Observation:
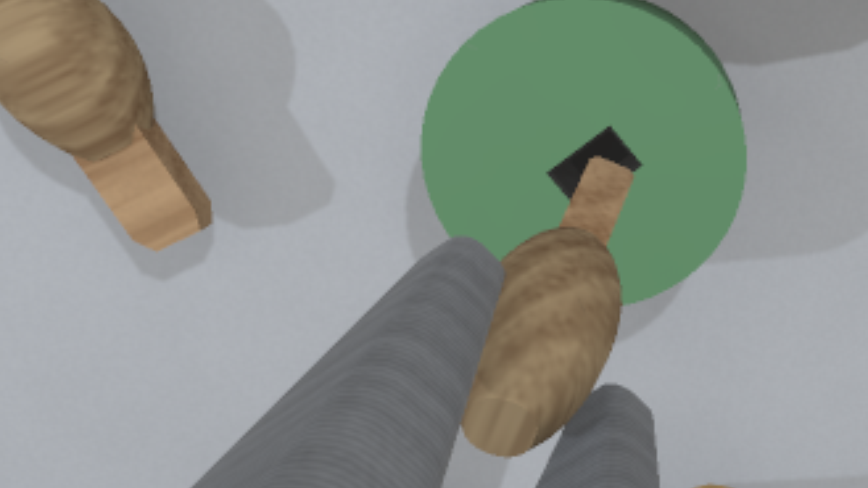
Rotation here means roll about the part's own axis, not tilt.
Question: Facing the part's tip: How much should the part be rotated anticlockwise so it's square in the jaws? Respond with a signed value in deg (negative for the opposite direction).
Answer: +29
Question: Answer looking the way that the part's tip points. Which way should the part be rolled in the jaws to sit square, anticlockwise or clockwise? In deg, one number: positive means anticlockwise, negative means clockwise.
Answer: -29
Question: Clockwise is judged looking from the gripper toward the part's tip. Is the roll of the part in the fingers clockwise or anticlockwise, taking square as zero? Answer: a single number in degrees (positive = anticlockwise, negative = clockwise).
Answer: +29
